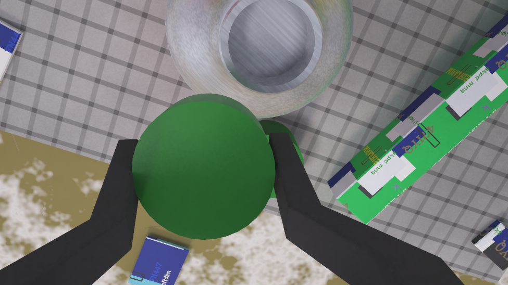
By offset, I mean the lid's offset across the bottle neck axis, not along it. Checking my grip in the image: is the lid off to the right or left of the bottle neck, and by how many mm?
Left, 20.9 mm
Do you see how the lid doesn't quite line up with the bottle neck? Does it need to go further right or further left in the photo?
It needs to go further right.
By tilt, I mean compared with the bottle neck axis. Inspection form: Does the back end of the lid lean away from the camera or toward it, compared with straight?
The back end leans 10° toward the camera.
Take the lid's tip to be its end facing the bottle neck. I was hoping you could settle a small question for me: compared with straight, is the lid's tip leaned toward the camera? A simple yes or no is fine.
No
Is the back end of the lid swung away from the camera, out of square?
No
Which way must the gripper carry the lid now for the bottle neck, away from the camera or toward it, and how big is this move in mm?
Toward the camera, 25.5 mm.
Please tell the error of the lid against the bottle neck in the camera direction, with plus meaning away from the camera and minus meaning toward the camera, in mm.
+25.5 mm
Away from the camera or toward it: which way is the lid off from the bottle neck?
away
